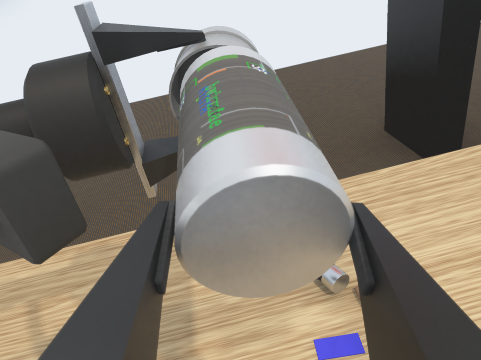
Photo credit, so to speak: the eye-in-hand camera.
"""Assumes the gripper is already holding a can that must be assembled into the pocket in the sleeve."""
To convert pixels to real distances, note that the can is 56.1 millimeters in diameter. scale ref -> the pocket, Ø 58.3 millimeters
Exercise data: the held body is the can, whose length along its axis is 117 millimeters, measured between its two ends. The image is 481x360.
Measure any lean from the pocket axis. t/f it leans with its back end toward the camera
false

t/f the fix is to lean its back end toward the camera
true

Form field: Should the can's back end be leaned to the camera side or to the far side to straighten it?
The back end should be leaned 5° to the camera side.

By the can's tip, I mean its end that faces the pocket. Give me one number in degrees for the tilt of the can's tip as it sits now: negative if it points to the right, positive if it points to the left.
+4°

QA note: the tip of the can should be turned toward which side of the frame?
Right

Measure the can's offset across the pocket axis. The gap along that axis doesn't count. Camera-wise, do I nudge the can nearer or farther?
farther

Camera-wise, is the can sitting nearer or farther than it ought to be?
nearer

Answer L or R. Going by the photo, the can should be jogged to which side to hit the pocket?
L
